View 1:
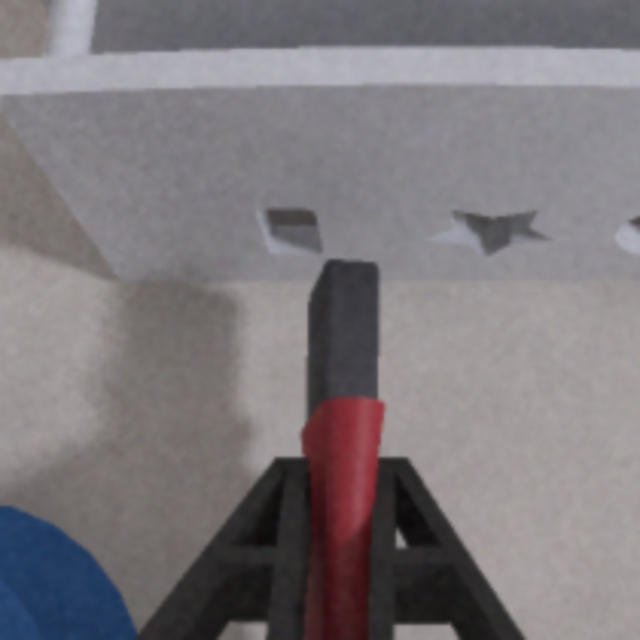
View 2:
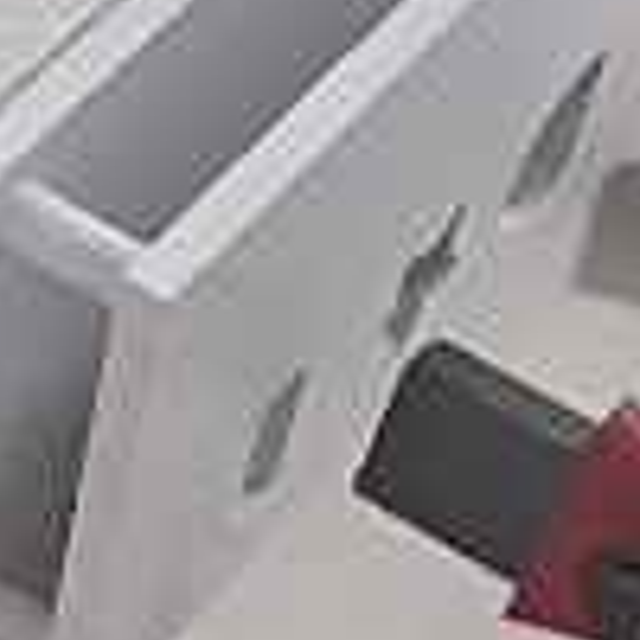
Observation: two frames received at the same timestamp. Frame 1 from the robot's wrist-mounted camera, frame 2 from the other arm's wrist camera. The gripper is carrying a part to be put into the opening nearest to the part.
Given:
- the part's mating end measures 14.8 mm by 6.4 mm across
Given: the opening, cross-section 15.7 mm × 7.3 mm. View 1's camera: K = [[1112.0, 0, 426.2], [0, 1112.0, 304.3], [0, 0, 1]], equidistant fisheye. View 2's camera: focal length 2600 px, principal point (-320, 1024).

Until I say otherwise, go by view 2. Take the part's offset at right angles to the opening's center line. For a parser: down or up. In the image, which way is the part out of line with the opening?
up
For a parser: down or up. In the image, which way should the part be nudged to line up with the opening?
down
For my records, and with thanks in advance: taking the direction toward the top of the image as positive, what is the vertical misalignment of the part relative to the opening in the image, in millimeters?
+7.8 mm
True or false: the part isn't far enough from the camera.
False
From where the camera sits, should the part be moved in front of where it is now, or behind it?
in front
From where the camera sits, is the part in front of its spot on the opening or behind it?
behind
